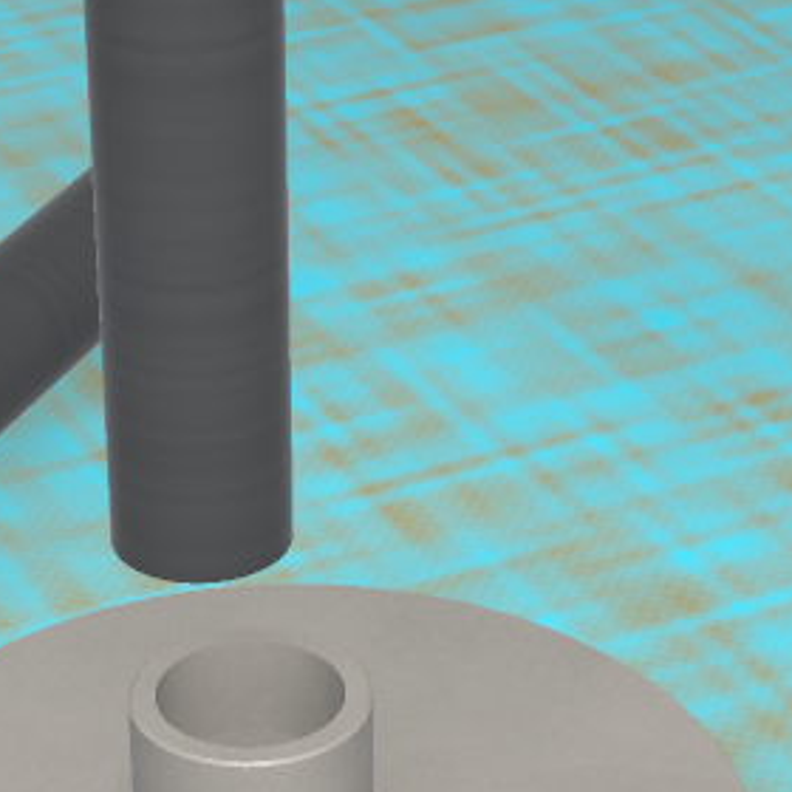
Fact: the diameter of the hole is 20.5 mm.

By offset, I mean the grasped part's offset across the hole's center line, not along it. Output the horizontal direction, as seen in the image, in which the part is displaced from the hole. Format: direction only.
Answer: left

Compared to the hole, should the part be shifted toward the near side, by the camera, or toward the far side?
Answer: Toward the near side, 18.8 mm.
